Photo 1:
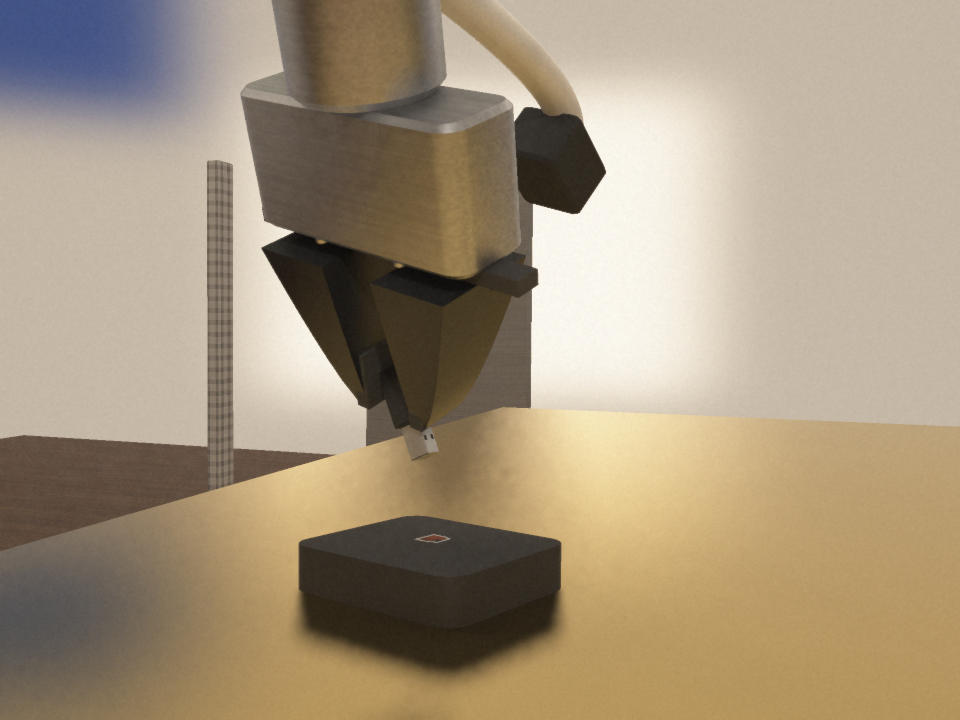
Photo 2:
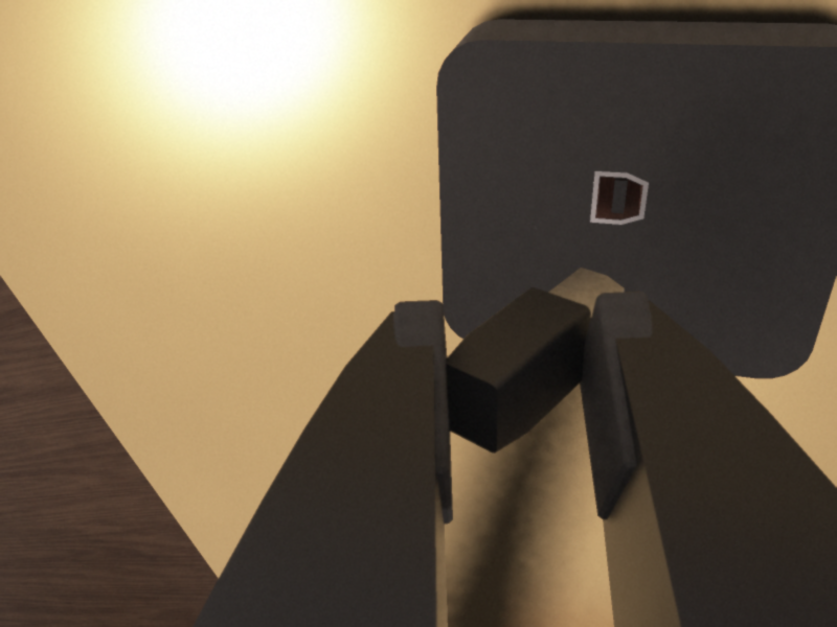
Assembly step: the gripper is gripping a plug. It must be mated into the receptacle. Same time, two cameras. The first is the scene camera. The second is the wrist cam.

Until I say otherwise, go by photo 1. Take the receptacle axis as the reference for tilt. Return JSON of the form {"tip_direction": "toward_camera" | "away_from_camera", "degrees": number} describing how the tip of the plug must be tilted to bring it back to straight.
{"tip_direction": "away_from_camera", "degrees": 17.9}
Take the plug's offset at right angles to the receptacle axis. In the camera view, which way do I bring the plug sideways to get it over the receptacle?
To the right
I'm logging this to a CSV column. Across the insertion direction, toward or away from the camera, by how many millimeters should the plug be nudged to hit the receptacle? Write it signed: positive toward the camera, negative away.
-1.5
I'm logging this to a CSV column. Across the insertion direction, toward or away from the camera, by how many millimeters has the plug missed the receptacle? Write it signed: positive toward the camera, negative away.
1.5
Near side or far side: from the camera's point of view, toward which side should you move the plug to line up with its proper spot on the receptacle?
Far side
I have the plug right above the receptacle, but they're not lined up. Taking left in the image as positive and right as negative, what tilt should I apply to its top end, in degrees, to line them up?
-18.4°
